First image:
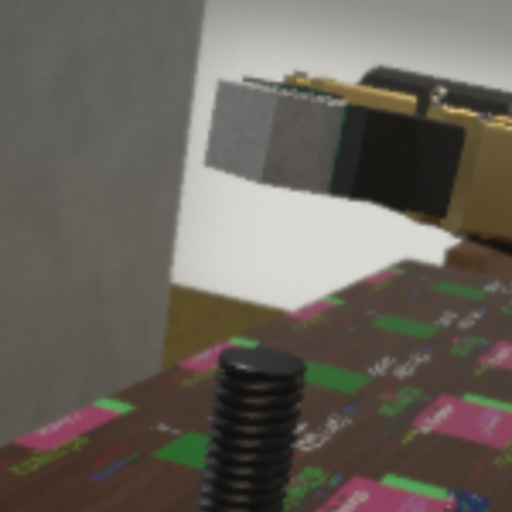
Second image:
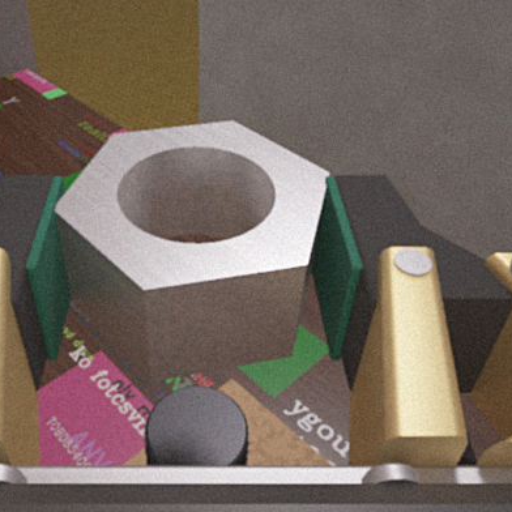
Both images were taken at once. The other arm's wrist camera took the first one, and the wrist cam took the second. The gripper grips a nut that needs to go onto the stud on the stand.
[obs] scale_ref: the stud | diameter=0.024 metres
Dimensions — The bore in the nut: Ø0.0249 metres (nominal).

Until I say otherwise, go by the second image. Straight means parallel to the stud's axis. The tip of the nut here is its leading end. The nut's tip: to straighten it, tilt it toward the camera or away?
Toward, by 2.7°.
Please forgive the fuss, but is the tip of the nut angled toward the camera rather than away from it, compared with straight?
No
